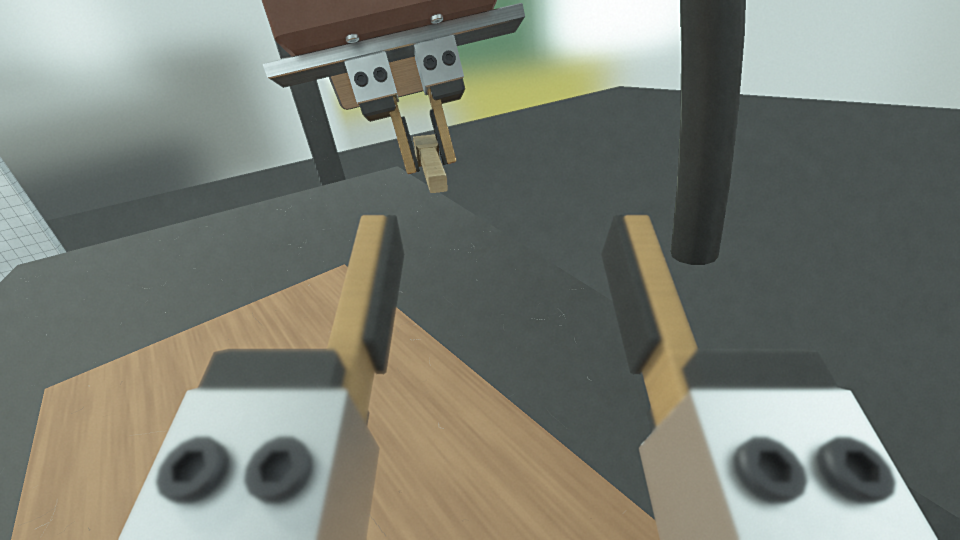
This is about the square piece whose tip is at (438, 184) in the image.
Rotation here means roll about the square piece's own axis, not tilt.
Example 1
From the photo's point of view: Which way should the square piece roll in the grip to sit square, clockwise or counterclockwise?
Counterclockwise

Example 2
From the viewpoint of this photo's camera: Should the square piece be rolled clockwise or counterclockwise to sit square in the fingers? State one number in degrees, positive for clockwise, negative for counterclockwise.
-8.8

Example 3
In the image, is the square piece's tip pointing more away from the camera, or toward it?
Toward

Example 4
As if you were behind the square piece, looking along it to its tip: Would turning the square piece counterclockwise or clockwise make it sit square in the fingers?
Clockwise
